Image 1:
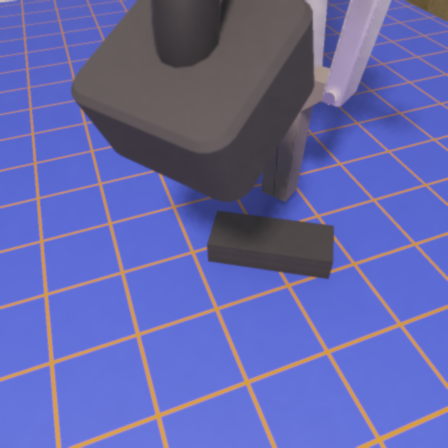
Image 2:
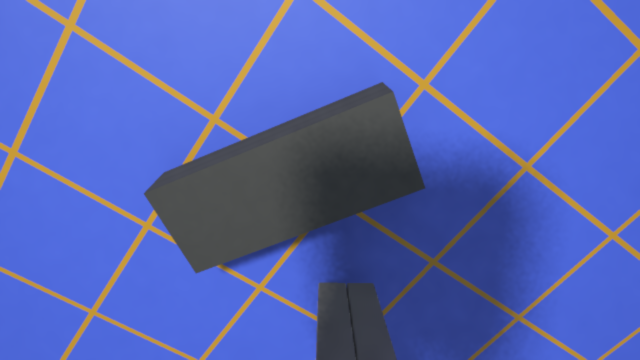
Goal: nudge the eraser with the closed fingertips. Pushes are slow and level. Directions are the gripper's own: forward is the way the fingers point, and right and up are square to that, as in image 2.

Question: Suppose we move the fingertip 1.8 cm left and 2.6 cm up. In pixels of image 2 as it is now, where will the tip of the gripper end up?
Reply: [267, 203]

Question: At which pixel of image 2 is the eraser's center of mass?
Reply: [287, 179]

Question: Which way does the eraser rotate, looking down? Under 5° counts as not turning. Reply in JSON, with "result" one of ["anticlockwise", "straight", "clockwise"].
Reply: {"result": "clockwise"}

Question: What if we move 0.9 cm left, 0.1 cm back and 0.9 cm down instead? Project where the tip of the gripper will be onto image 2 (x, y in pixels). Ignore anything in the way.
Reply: [307, 334]
